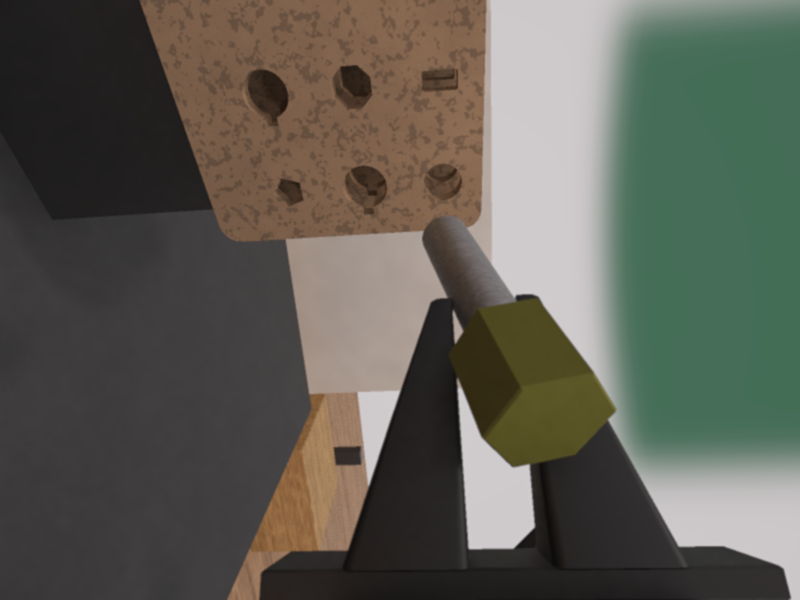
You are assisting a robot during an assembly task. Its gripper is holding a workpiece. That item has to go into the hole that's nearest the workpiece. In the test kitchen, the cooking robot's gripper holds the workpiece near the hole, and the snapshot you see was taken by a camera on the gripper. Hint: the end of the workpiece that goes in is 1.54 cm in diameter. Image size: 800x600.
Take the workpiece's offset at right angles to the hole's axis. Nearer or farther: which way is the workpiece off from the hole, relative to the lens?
Farther
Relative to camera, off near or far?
Far
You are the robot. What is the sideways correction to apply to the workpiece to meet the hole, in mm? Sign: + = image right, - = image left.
+1.6 mm
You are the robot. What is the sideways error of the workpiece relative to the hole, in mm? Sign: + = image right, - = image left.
-1.6 mm
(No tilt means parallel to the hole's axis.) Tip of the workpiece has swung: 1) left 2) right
1
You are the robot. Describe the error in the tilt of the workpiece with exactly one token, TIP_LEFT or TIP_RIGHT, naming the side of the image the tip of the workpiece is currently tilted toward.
TIP_LEFT
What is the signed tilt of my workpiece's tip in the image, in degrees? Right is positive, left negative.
-12°
